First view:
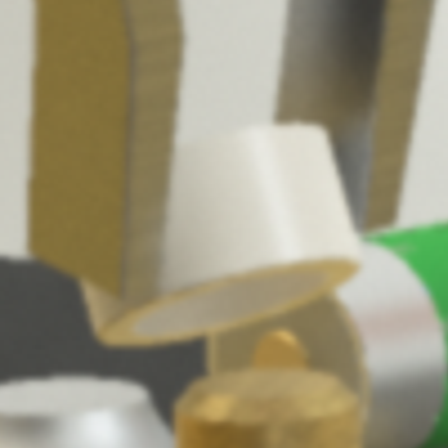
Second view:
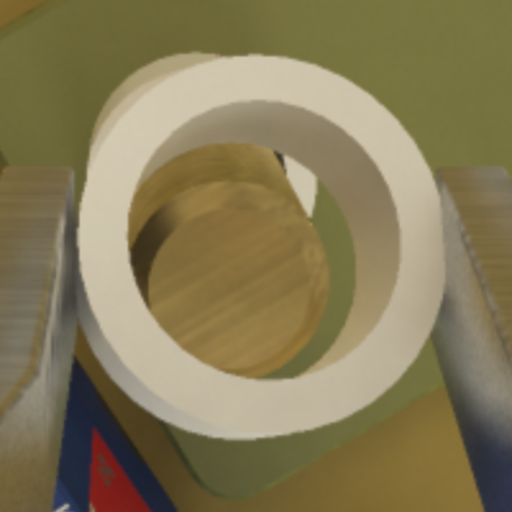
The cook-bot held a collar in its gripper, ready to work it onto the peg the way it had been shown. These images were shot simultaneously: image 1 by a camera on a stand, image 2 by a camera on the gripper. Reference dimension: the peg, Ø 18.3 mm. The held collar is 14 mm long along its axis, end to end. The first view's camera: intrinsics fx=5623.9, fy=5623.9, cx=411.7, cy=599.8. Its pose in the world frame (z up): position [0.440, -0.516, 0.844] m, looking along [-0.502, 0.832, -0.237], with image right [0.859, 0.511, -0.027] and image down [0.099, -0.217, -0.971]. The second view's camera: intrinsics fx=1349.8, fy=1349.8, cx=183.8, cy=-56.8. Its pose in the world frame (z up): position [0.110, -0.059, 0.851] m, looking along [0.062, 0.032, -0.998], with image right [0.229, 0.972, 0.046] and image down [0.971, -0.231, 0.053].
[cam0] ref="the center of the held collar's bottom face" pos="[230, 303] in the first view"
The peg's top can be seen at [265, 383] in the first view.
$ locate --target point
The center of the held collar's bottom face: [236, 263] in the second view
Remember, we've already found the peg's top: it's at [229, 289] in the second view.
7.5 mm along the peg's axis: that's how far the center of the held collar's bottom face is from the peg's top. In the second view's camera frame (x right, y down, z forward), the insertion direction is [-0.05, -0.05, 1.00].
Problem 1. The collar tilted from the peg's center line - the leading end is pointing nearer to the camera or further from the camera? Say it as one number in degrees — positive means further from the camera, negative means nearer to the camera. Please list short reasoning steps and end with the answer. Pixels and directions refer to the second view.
Leading end at [236, 263]
10 mm back along its center line: [256, 243]
If it were straight, that would be at [247, 302]
The difference has a component of 49.9 px nearer to the camera
At about 13.11 px/mm, that's 49.9 / 13.11 = 3.8 mm
Its rear end leans asin(3.8 / 10) = 22° that way, so its leading end points further from the camera
=> 22
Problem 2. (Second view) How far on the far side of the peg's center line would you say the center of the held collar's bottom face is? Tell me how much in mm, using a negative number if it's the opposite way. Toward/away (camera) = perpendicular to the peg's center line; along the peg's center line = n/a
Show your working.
The second view: leading end at [236, 263], peg at [229, 289]
The first view: leading end at [230, 303], peg at [265, 383]
Let g be the gap along the axis, d the offset away from the second view's camera, and s the offset to the right in the second view
s ≈ 1.1 mm
In the second view it looks -1.8 mm out along the axis: 0.31 g + 0.95 d - 0.01 s = -1.8
In the first view it looks 8.0 mm out along the axis: 0.98 g - 0.1 d + 0.17 s = 8.0
Solving: g = 7.5 mm, d = -4.3 mm
=> -4.3
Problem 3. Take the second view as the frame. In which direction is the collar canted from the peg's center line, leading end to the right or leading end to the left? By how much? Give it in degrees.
11° left
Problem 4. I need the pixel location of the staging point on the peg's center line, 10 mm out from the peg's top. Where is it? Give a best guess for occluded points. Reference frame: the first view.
[262, 283]
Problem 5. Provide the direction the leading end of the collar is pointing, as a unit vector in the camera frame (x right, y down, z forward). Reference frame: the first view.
[0.27, 0.96, -0.12]
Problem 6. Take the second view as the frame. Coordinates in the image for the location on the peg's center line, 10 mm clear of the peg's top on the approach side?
[239, 327]
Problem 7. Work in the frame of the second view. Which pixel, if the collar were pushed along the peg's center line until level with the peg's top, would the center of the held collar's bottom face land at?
[229, 238]
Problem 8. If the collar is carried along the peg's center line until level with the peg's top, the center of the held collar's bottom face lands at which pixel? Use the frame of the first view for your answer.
[233, 378]
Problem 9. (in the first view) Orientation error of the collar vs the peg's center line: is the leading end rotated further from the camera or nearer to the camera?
Nearer
